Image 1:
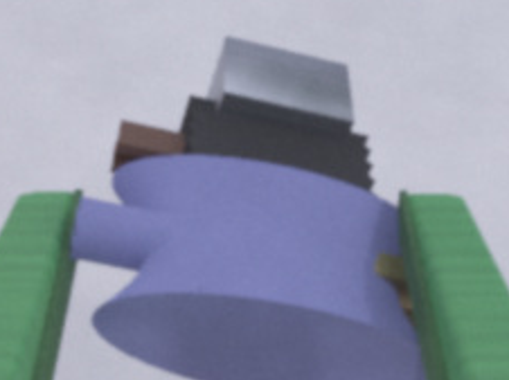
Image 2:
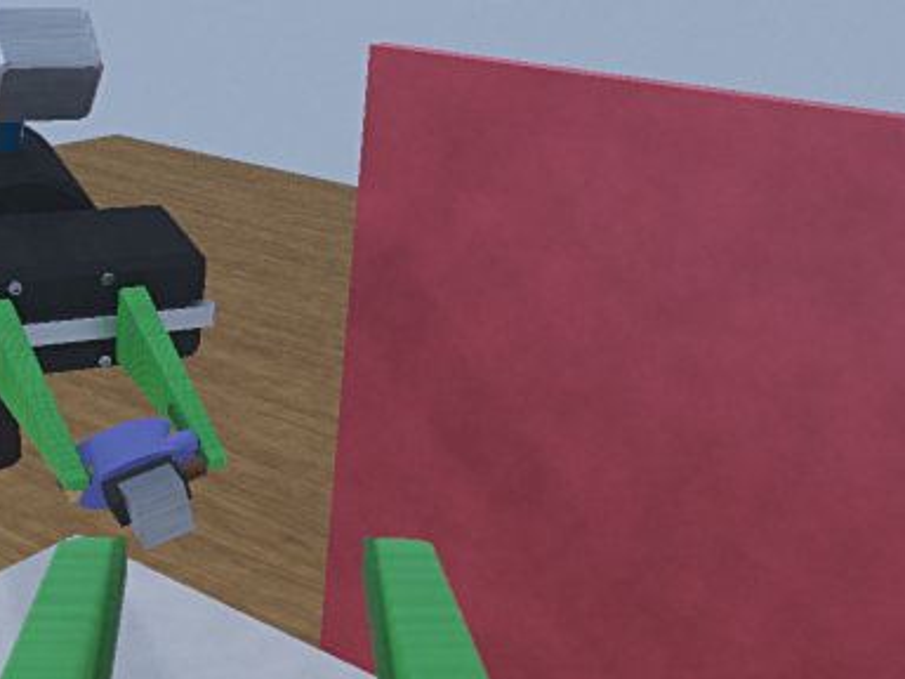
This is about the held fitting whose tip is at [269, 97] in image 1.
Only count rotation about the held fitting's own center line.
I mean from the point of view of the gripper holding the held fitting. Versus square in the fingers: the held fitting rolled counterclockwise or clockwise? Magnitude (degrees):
15.4° clockwise
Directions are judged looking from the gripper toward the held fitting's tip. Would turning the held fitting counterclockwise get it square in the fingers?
yes
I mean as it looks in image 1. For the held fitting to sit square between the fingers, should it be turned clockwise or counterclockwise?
counterclockwise
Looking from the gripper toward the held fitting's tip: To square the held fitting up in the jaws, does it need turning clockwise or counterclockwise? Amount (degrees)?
15.4° counterclockwise
